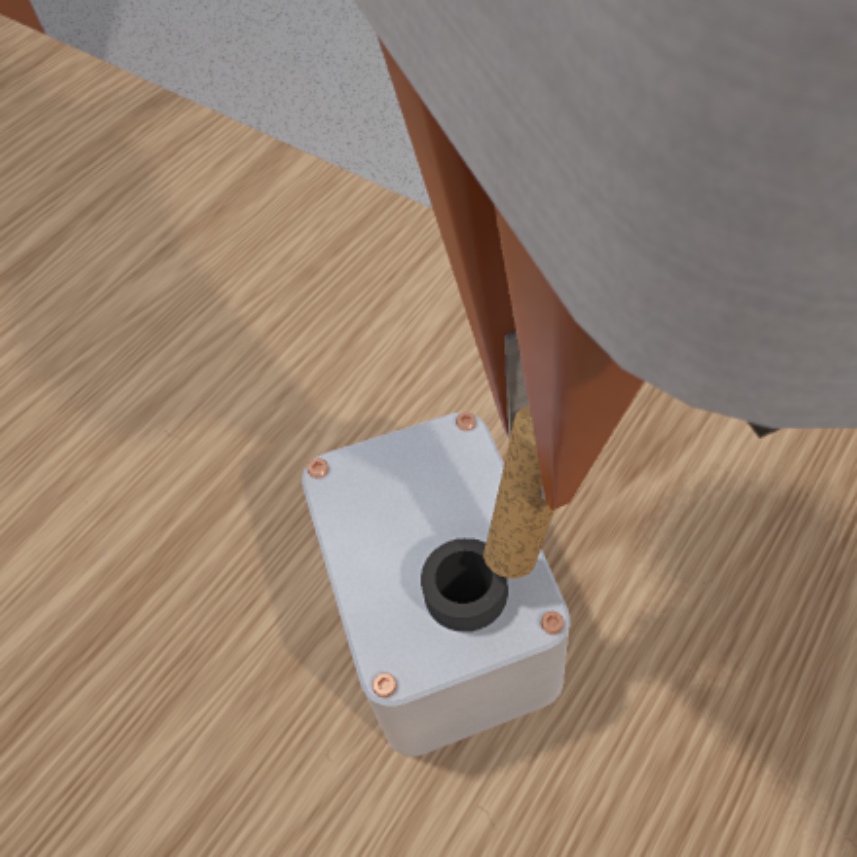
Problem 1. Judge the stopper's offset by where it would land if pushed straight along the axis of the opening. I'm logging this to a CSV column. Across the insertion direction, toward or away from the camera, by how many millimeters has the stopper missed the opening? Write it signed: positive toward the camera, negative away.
-2.3
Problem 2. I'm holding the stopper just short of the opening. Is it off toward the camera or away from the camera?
It's off away from the camera.
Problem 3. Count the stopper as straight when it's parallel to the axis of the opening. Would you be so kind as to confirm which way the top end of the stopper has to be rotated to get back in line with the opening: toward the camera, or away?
Toward
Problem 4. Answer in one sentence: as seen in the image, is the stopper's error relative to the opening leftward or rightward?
Its error is rightward.
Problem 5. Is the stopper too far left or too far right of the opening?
right
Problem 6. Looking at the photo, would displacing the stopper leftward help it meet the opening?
Yes
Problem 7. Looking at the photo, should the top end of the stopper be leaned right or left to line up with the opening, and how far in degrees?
Left, 13°
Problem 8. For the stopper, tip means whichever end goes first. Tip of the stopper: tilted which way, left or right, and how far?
13° to the left
